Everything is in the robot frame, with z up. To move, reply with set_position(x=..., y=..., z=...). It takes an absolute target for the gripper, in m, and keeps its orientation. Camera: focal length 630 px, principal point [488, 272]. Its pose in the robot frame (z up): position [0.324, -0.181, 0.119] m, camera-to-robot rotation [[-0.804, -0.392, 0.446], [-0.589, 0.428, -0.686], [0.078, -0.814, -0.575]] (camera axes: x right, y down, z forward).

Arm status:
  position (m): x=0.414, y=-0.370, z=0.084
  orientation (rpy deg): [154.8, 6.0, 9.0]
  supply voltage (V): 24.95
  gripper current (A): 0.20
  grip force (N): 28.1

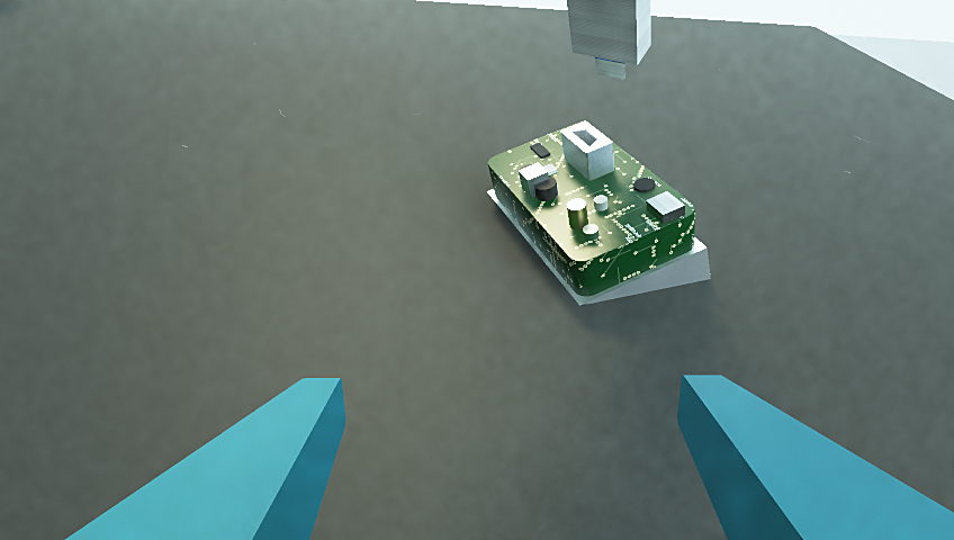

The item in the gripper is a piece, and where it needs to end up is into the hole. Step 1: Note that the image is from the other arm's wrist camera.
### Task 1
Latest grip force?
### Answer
28.1 N
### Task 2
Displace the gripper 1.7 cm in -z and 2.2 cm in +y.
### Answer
set_position(x=0.414, y=-0.348, z=0.067)
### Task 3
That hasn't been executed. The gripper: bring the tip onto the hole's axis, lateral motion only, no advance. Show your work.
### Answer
Now at x=0.414, y=-0.370, z=0.084
Move by x=0.002, y=0.017, z=-0.005
x: 0.414 + 0.002 = 0.416
y: -0.370 + 0.017 = -0.353
z: 0.084 - 0.005 = 0.079
Final answer: set_position(x=0.416, y=-0.353, z=0.079)
